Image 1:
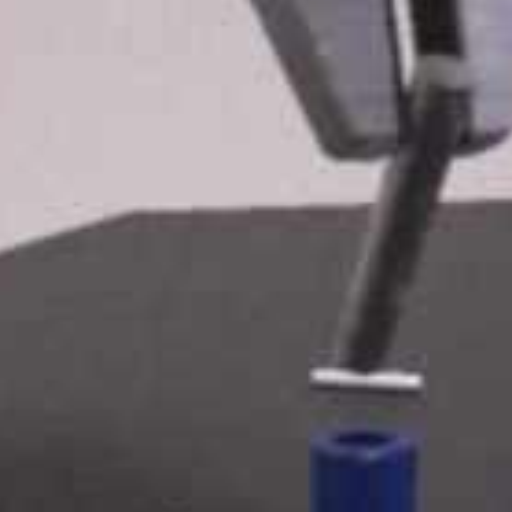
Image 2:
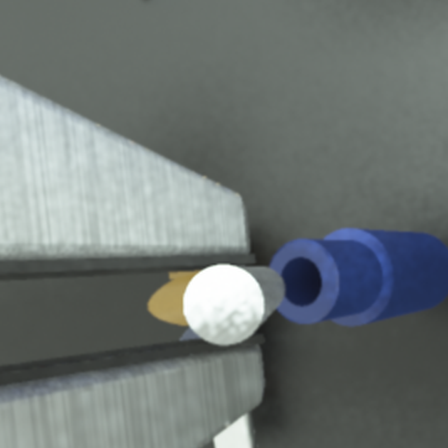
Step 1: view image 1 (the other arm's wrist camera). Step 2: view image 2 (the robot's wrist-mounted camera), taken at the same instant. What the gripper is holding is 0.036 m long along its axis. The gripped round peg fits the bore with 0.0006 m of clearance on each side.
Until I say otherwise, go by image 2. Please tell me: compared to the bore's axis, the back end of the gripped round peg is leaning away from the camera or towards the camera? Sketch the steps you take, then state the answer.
If it were straight, the gripped round peg would be seen about 37° from end-on
It's seen about 5° from end-on
Its back end leans 37 - 5 = 32° towards the camera, so its tip points away from the camera
So: towards
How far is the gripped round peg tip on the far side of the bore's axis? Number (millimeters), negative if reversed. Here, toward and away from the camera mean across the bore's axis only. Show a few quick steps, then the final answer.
Image 2: tip at (261, 289), bore at (300, 281)
Image 1: tip at (358, 358), bore at (363, 439)
Let g be the gap along the axis, d the offset away from image 2's camera, and s the offset downward in image 2
s ≈ 0.6 mm
In image 2 it looks 5.4 mm out along the axis: 0.54 g + 0.84 d = 5.4
In image 1 it looks 9.6 mm out along the axis: 0.96 g + 0.24 d - 0.13 s = 9.6
Solving: g = 10.1 mm, d = -0.1 mm
So: -0.1
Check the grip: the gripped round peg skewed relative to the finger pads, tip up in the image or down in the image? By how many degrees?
2° up
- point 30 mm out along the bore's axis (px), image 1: (360, 185)
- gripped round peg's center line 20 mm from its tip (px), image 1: (401, 217)
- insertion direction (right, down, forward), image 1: [0.04, 0.96, 0.29]
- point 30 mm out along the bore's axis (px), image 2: (153, 294)
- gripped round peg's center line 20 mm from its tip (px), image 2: (246, 296)
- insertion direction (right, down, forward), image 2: [0.48, -0.11, 0.87]
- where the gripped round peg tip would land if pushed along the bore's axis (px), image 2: (301, 285)
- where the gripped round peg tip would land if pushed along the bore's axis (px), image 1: (359, 440)
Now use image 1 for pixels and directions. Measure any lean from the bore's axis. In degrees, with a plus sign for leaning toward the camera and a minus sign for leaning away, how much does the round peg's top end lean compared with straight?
+29°
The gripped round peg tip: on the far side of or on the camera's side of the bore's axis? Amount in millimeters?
0.3 mm to the camera's side
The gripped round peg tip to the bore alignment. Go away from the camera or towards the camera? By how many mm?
0.3 mm away
